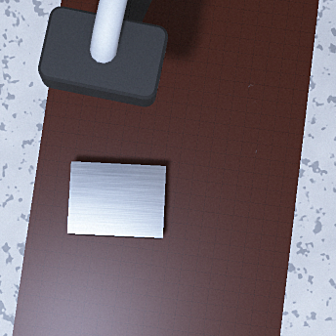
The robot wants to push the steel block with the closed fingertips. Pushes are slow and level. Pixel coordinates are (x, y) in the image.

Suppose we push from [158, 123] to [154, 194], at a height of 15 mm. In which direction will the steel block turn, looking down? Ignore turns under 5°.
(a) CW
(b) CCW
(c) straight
a
